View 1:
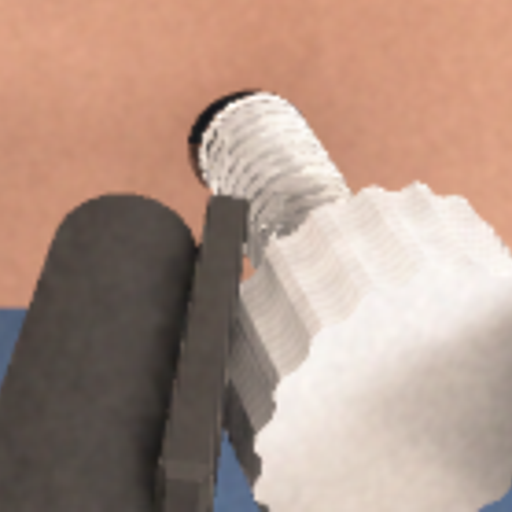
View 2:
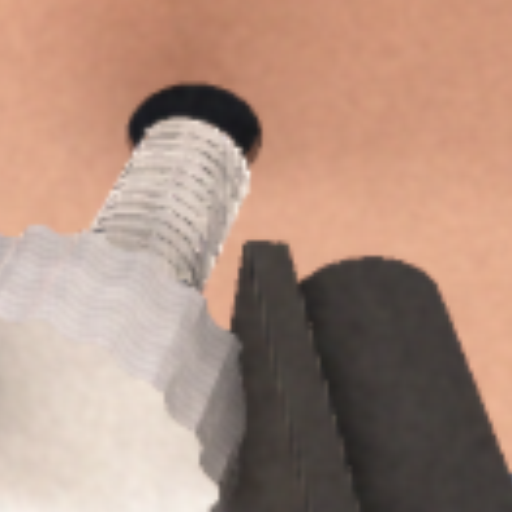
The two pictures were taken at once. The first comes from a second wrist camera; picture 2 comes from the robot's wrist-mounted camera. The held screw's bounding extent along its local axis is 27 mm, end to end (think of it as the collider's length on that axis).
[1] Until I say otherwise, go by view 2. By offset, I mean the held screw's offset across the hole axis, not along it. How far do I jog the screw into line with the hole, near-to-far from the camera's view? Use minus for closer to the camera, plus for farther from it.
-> -1 mm
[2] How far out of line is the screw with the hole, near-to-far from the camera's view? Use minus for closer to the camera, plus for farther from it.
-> +1 mm
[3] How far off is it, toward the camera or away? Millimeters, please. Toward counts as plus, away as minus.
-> -1 mm
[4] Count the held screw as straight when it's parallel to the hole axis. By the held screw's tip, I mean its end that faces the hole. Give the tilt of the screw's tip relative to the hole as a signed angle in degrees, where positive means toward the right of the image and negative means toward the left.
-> +19°
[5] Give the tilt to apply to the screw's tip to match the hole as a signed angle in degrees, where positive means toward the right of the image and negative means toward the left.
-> -19°
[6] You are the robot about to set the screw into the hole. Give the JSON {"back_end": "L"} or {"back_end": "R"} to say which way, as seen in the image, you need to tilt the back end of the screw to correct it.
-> {"back_end": "R"}
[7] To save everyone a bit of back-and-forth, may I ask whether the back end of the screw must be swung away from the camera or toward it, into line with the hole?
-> Away
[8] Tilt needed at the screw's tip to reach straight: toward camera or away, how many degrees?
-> Toward, 3°
